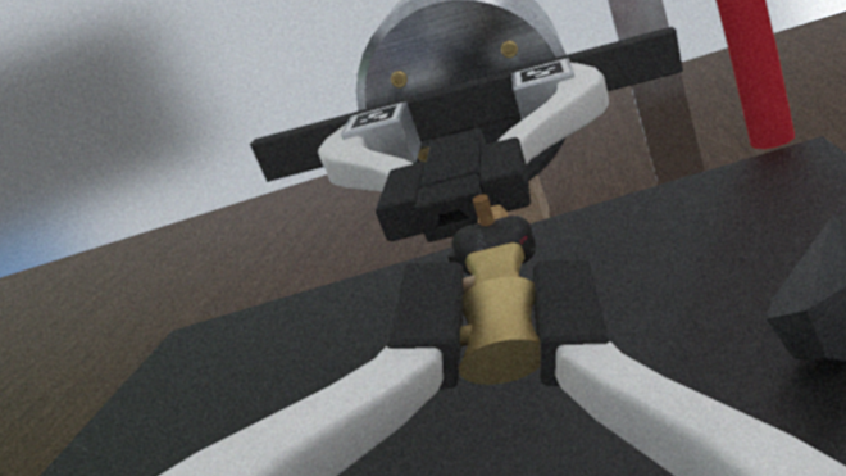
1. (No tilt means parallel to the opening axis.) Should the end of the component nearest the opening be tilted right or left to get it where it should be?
right
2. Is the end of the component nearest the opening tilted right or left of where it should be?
left
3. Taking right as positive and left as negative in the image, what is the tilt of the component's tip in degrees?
-2°
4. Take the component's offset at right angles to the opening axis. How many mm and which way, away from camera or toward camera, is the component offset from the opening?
3.5 mm toward the camera.
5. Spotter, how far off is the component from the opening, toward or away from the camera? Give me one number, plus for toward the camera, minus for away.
+3.5 mm
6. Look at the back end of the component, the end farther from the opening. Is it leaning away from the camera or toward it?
Away
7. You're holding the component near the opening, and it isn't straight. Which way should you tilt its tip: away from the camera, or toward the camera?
away
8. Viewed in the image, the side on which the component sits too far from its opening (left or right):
Right
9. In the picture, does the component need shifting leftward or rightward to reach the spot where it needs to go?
It needs shifting leftward.
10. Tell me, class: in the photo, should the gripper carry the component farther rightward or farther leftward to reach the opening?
It should carry it farther leftward.
